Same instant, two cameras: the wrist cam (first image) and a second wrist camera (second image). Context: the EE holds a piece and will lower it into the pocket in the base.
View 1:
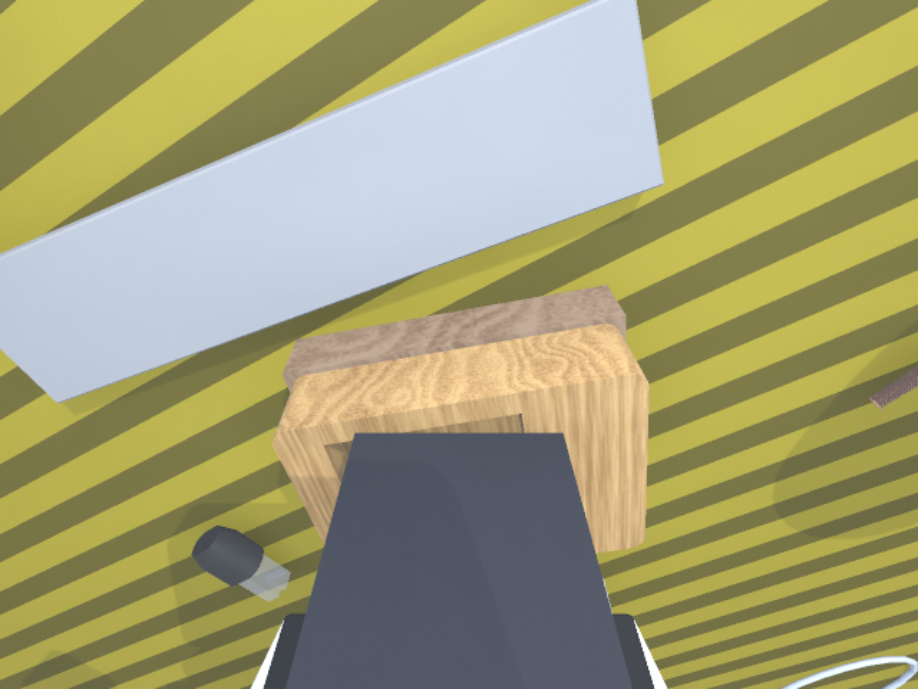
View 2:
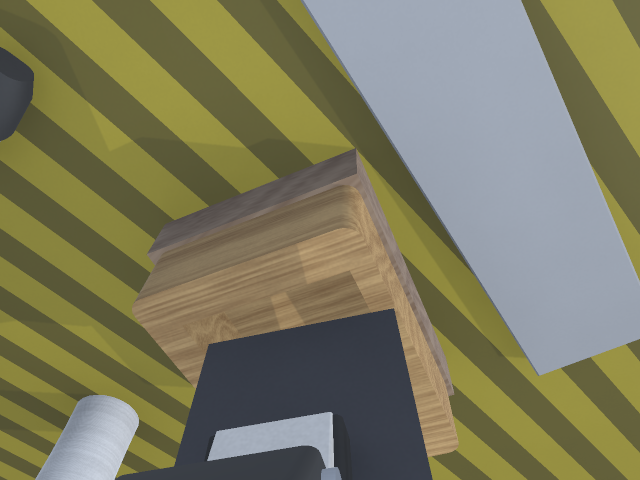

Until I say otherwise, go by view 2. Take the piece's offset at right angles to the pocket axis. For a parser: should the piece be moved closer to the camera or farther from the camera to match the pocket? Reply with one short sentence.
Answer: It should be moved closer to the camera.
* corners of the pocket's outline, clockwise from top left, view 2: [182, 325], [349, 270], [413, 395], [265, 432]
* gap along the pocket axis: 6 mm
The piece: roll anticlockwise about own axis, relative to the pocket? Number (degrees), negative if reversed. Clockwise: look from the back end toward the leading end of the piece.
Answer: -10
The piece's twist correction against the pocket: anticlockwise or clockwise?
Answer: The twist correction is anticlockwise.
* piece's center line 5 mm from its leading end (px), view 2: [321, 406]
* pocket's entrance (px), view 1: [441, 496]
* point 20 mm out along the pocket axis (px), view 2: [295, 429]
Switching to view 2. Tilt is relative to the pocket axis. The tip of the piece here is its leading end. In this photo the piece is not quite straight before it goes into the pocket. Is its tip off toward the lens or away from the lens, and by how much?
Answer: Away from the lens, 3°
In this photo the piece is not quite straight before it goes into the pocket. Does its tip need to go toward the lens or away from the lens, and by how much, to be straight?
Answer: Toward the lens, 3°
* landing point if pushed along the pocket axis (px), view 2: [322, 370]
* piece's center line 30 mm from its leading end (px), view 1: [458, 632]
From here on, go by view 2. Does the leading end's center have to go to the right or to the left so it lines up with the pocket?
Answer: left
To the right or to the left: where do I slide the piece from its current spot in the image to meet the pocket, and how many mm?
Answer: To the left, 6 mm
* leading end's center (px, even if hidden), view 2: [321, 390]
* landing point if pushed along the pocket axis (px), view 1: [458, 483]
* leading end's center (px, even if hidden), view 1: [459, 504]
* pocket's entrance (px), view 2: [302, 361]
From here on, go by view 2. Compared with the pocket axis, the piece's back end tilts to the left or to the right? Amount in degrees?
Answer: right, 3°
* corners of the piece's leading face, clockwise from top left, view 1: [359, 433], [558, 433], [542, 564], [375, 564]
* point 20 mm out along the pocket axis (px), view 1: [442, 570]
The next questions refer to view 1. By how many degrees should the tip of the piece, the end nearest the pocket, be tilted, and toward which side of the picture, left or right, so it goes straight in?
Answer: 2° to the left
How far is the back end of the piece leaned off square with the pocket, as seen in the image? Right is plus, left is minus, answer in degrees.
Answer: -2°
